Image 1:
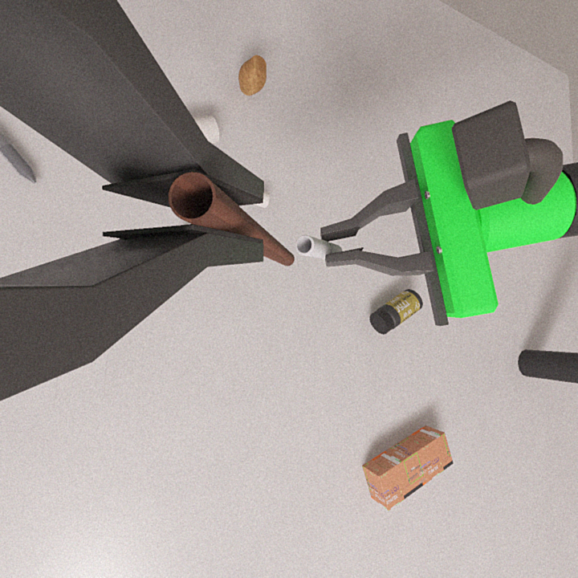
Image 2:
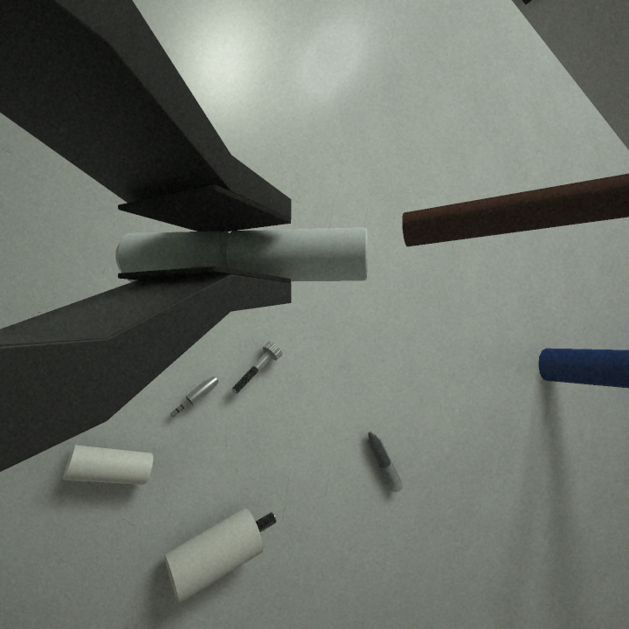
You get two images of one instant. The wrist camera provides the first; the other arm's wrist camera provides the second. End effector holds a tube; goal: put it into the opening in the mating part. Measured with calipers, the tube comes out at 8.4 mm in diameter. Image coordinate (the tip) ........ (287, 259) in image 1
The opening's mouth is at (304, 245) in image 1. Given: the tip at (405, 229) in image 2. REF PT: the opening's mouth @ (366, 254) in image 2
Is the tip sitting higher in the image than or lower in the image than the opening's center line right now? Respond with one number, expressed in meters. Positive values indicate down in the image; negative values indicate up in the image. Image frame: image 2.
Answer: -0.0056
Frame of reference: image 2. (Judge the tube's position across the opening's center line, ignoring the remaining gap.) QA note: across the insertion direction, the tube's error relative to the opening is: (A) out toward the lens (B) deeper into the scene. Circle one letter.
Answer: B
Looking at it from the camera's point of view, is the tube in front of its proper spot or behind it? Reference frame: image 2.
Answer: behind
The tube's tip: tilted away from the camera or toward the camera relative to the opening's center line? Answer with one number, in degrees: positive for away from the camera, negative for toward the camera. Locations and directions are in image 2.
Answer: 18
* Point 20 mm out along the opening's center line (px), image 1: (289, 241)
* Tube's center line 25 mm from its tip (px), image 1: (281, 255)
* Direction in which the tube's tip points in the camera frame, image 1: [0.11, -0.01, 0.99]
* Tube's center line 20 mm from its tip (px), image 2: (495, 215)
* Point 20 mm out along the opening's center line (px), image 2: (456, 252)
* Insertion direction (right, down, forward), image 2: [-0.99, 0.00, 0.10]
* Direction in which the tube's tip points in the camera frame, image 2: [-0.90, 0.06, 0.42]
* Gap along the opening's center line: 0.0099 m
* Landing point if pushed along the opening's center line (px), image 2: (365, 230)
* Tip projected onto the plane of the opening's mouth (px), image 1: (294, 260)
